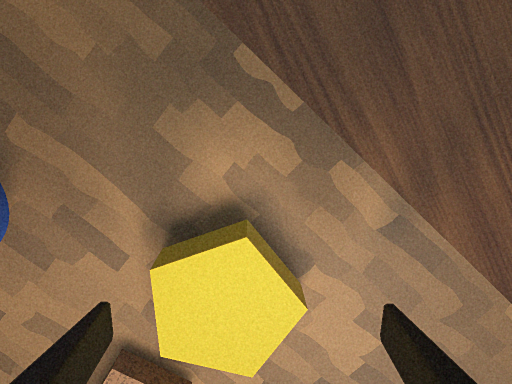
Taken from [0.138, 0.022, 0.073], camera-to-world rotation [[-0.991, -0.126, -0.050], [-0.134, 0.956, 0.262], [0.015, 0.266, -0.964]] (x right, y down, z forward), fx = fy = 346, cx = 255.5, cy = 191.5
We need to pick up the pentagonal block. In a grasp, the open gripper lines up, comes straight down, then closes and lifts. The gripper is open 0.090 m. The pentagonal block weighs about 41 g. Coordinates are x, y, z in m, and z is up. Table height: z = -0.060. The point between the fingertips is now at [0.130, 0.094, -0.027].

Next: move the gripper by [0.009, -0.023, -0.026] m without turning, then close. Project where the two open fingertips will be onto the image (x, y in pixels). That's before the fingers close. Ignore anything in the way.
[116, 224] and [349, 226]

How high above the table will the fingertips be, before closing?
0.007 m

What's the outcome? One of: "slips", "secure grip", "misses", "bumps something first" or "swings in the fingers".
slips
